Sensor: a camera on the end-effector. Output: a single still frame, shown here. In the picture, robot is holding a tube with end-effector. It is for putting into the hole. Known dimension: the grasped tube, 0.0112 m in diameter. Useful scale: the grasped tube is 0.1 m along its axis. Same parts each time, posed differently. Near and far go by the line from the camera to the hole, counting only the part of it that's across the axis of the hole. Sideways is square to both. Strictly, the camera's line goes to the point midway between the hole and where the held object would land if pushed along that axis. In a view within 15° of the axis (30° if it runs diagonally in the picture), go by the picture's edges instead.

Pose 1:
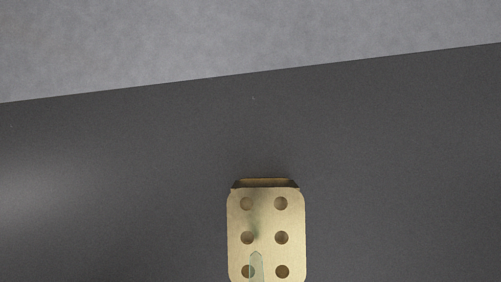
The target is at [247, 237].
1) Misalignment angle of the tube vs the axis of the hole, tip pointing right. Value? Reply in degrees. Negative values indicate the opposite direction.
-2.1

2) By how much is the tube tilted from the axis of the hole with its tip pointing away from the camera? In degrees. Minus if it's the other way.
0.3

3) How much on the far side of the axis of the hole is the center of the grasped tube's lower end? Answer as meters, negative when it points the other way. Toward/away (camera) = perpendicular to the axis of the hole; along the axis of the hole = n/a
0.007
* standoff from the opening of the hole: 0.011 m

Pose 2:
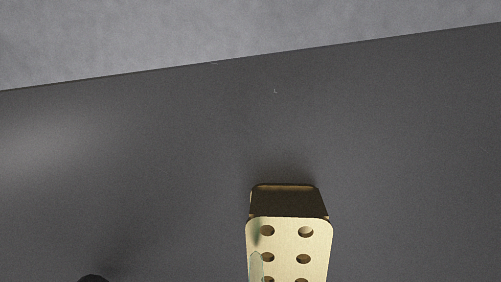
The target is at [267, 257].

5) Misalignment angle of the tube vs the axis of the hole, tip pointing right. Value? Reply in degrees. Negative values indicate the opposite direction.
-4.1

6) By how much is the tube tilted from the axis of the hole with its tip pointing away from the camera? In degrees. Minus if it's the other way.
22.2

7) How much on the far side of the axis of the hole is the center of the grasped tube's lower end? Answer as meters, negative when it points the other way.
-0.009
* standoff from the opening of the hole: 0.003 m

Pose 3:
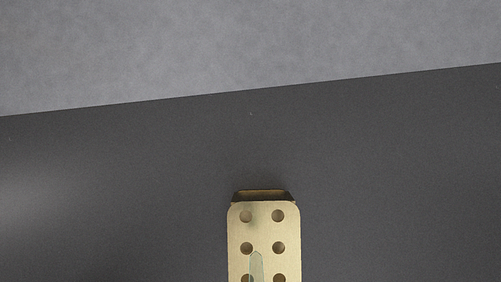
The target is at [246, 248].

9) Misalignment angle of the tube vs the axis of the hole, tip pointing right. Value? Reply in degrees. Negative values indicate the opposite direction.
0.0

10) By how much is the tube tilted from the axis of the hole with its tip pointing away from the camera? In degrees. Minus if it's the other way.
0.0

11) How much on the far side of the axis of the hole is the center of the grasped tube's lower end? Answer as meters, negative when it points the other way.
-0.010
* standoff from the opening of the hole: 0.023 m

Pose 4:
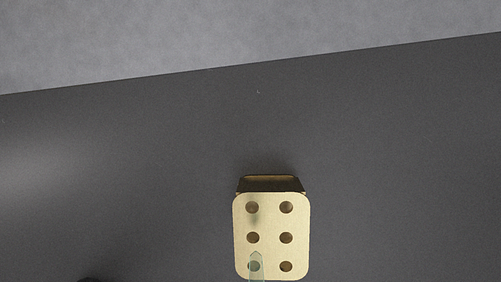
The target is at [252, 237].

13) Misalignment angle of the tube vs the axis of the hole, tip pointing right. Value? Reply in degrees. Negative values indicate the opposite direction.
-1.9

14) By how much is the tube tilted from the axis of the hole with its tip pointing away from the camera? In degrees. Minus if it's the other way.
10.4

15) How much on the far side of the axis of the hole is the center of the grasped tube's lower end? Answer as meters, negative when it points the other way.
0.001
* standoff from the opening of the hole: 0.019 m

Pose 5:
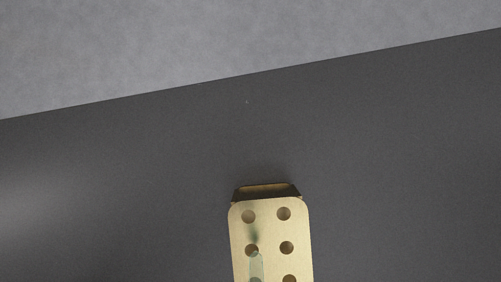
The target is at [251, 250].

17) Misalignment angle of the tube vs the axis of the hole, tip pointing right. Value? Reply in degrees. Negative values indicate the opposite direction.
-0.4

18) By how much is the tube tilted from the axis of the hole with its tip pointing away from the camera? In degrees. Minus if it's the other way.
3.4

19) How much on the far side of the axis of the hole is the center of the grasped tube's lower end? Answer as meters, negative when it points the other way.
-0.002
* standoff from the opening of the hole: 0.006 m

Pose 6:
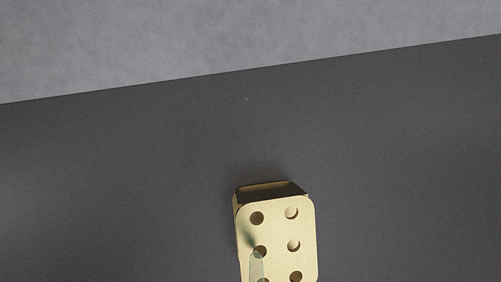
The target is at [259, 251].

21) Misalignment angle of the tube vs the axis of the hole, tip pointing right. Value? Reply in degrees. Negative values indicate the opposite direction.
7.4

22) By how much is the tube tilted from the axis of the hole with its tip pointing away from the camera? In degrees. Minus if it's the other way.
7.7

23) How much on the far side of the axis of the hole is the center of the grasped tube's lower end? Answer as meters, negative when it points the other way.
-0.003
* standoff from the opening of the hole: 0.002 m

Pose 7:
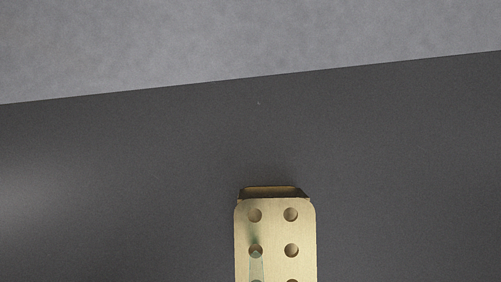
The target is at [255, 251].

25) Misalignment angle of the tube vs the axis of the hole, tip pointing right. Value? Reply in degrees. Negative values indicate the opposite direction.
0.0

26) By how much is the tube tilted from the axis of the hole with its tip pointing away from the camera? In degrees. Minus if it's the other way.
0.0

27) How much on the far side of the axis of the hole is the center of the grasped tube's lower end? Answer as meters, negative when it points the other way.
0.000
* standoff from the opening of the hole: 0.001 m

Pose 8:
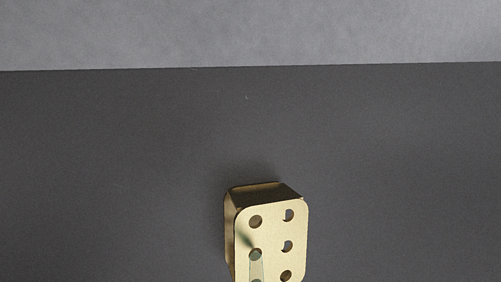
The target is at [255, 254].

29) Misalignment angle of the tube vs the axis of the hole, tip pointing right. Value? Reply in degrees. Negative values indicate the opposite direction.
13.7

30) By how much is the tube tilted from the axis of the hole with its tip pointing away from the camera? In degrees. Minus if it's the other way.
16.6

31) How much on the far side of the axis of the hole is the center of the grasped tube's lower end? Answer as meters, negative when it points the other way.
-0.004
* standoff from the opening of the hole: 0.002 m
